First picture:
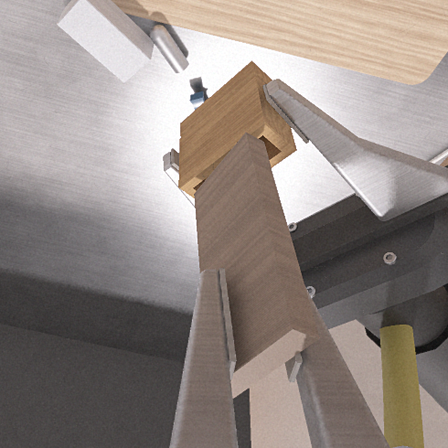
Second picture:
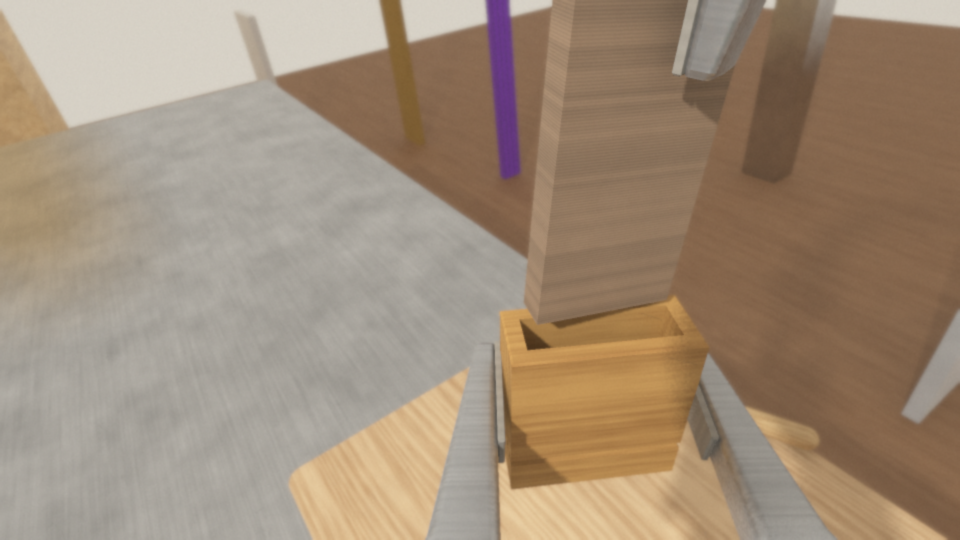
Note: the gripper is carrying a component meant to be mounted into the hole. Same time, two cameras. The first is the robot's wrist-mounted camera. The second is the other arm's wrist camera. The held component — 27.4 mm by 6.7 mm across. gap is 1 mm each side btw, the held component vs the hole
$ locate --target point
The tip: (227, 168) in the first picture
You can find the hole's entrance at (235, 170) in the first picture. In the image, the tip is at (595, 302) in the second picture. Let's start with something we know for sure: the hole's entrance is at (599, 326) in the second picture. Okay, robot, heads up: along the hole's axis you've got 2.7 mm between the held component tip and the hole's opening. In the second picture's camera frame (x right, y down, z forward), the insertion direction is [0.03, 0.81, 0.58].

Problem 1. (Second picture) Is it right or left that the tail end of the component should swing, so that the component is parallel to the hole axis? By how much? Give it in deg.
3.0 degrees left
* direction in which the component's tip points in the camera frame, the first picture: [0.03, -0.65, 0.76]
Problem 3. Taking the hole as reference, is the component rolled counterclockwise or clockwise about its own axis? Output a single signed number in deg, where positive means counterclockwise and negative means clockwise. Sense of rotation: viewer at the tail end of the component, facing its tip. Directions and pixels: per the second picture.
+11.5
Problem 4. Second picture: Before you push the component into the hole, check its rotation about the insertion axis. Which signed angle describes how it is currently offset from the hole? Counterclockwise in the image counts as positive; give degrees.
+11.5°
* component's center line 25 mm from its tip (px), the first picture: (236, 224)
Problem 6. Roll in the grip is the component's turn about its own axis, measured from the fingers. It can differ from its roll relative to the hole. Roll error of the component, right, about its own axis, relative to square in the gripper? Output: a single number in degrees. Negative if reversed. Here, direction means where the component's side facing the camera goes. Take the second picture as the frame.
-30.0
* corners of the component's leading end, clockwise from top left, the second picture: (523, 303), (647, 280), (666, 300), (536, 325)
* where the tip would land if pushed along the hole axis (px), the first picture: (226, 163)
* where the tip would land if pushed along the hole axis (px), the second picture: (594, 312)
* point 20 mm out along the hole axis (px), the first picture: (240, 214)
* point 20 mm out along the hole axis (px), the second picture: (611, 237)
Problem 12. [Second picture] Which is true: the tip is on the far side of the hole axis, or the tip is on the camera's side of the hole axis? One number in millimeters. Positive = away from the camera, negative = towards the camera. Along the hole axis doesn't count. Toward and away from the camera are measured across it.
+3.9
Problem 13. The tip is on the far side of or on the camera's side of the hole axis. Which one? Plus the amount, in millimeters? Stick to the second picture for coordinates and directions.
3.9 mm to the far side
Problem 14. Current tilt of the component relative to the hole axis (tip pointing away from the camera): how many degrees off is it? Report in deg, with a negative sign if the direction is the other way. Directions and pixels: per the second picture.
-1.3
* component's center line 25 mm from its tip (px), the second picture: (618, 184)
